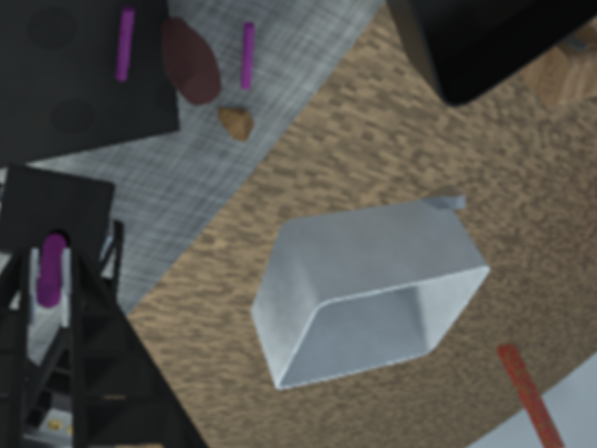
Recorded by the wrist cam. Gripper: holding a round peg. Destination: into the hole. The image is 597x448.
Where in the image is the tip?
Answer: [55, 244]
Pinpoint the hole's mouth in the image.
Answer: [58, 240]
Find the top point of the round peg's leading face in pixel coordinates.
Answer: [54, 234]
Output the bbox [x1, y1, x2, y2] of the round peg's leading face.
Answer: [44, 234, 65, 254]
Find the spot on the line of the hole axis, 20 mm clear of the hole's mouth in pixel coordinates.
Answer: [58, 252]
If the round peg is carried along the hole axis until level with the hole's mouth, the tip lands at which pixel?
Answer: [55, 244]
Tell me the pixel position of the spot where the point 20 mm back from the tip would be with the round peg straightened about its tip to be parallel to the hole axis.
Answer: [54, 256]
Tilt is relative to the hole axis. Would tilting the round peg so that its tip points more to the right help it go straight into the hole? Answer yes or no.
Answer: no
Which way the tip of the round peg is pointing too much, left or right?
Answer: It points too much to the right.
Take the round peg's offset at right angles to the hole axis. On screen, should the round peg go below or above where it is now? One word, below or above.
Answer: above
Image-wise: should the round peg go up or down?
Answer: Up
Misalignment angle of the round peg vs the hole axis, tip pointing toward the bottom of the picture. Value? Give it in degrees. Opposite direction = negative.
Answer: -7
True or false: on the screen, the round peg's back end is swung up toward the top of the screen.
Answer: False
